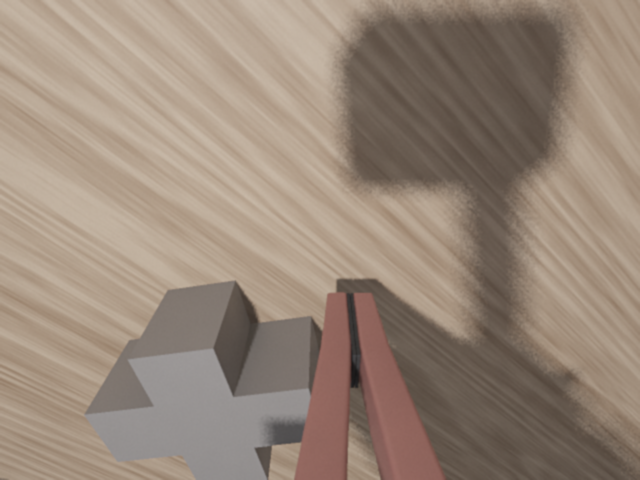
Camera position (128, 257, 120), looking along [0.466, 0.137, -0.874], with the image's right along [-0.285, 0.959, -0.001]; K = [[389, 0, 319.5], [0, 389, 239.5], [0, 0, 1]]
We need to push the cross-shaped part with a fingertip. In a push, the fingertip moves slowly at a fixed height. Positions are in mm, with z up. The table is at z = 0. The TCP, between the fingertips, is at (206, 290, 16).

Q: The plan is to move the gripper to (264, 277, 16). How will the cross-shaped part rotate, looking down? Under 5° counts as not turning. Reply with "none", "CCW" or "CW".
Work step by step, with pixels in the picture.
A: The push goes from (349, 308) to (273, 409).
In the picture, it goes mostly down.
The center of mass is at (217, 386). Projected to the push's height, it's at (218, 382).
The push's line passes right of the center of mass.
Pushing down, right of the center of mass, turns it clockwise.
Answer: CW

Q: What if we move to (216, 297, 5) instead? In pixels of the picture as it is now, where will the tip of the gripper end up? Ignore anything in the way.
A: (356, 314)
